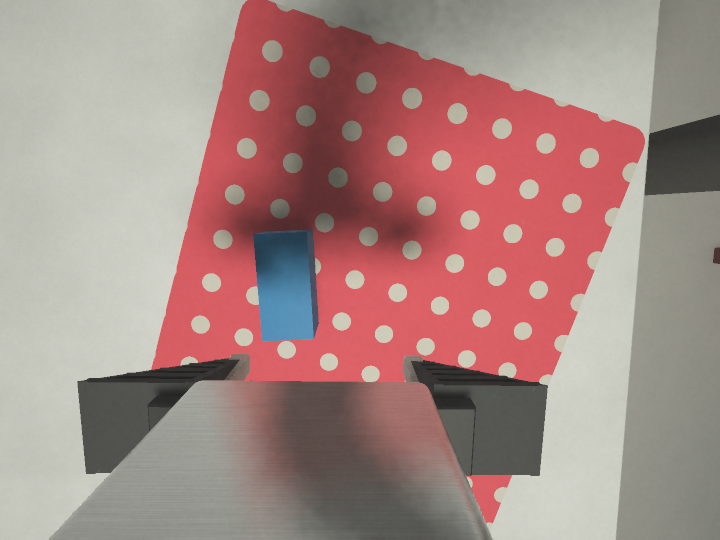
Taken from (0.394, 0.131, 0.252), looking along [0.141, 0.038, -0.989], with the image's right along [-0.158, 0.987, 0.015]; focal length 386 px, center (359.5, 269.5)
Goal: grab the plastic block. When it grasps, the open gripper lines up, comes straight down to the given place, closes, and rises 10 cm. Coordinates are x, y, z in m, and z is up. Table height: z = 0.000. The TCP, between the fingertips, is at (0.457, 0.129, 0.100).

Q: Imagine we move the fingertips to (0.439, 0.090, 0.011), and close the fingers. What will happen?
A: It's held firmly, and lifts cleanly.
